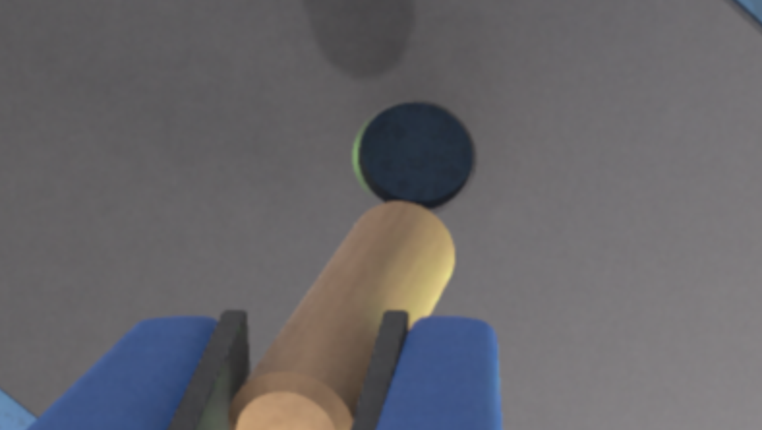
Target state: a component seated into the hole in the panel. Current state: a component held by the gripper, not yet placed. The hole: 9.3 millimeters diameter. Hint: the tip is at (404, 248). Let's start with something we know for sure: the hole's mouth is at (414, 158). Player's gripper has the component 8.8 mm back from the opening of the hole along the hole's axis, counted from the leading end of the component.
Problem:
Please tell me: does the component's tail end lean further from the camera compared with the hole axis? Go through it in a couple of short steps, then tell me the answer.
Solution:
Tip at (404, 248)
30 mm back along its center line: (295, 424)
If it were straight, that would be at (354, 424)
The difference has a component of 17.0 px further from the camera
At about 14.52 px/mm, that's 17.0 / 14.52 = 1.2 mm
Its tail end leans asin(1.2 / 30) = 2° that way, so its tip points nearer to the camera
=> yes
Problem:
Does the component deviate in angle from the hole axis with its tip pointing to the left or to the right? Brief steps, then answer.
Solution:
Tip at (404, 248)
30 mm back along its center line: (295, 424)
If it were straight, that would be at (354, 424)
The difference has a component of 56.3 px to the left
At about 16.0 px/mm, that's 56.3 / 16.0 = 3.5 mm
Its tail end leans asin(3.5 / 30) = 7° that way, so its tip points to the right
=> right
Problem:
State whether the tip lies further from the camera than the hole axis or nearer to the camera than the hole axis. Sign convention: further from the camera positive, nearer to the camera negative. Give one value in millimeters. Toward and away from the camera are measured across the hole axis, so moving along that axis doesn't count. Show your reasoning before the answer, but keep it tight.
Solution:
Tip at (404, 248), hole at (414, 158)
Gap along the axis ≈ 8.8 mm
Pushed straight in, it lands at (415, 208)
Its miss has a component of 47.4 px further from the camera
Scale that way ≈ 11.65 px/mm
Offset = 47.4 / 11.65 = 4.1 mm
=> 4.1
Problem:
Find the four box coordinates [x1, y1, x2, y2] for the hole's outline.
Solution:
[357, 103, 472, 212]
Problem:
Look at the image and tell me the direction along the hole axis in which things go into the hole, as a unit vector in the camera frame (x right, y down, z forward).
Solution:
[0.00, -0.26, 0.96]
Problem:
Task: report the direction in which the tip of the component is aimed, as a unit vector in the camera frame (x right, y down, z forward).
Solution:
[0.12, -0.27, 0.96]
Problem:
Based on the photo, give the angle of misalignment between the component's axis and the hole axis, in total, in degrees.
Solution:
7°
